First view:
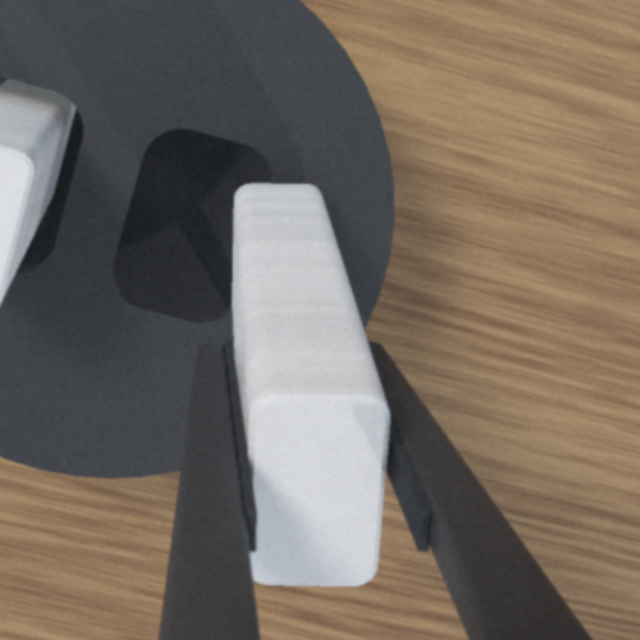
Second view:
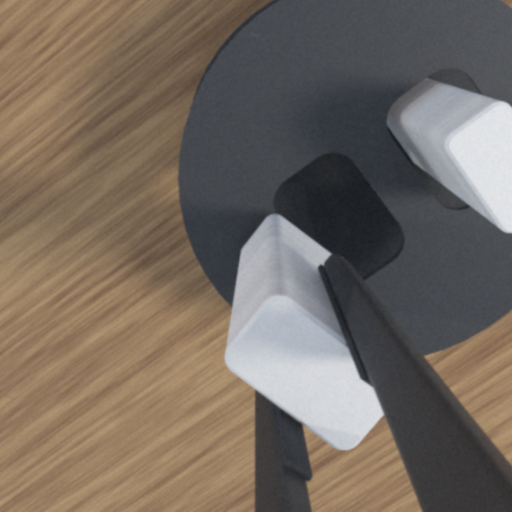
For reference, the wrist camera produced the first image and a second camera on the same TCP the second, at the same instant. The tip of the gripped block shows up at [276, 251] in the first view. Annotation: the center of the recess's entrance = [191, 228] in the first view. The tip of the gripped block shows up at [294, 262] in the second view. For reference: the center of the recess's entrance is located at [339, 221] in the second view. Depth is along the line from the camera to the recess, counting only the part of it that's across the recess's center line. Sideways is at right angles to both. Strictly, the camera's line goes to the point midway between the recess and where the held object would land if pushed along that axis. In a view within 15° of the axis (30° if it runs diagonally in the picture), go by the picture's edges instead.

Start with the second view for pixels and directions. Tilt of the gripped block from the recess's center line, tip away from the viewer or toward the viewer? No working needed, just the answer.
Away
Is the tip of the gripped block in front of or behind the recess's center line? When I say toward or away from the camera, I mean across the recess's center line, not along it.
Behind
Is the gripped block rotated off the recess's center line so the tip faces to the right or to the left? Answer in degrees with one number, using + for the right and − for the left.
1.5
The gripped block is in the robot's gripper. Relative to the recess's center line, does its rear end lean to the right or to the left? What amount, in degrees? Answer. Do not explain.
1.5 deg left
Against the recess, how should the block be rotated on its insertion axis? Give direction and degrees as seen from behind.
Clockwise 16.0°
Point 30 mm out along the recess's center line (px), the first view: [196, 299]
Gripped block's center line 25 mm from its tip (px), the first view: [289, 335]
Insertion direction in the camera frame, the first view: [-0.01, -0.22, 0.98]
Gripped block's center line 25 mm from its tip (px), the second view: [300, 300]
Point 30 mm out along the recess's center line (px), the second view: [370, 274]
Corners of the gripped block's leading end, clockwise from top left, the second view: [273, 212], [350, 270], [316, 312], [239, 254]
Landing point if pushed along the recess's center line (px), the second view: [293, 258]
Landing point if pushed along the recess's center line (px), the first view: [274, 245]
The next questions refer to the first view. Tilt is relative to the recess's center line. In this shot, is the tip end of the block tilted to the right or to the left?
It's tilted to the right.
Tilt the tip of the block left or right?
Left
